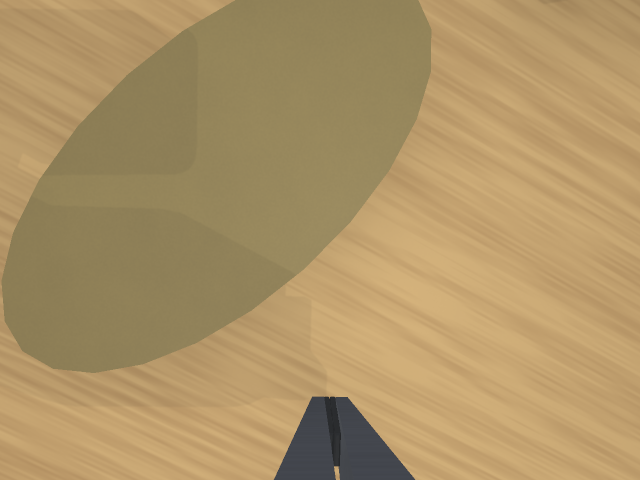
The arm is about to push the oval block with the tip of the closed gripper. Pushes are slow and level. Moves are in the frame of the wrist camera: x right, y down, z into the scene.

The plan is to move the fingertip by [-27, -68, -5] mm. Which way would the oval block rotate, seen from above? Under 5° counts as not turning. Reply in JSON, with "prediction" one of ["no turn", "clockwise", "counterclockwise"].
{"prediction": "no turn"}
